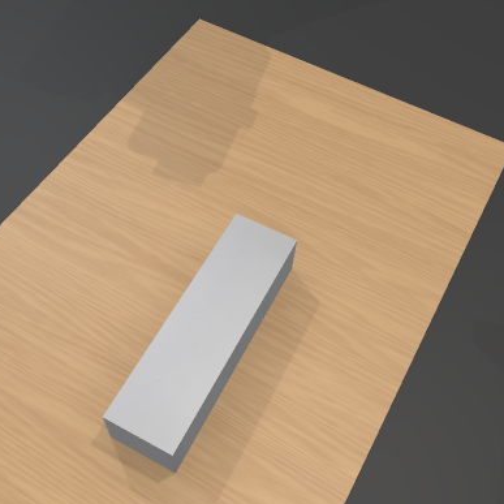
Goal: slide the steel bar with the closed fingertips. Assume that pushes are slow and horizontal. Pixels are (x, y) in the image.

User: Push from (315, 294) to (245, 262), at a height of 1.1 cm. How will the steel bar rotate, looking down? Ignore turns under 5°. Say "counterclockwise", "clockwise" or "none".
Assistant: counterclockwise

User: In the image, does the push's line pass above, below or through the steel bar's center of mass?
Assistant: Above it
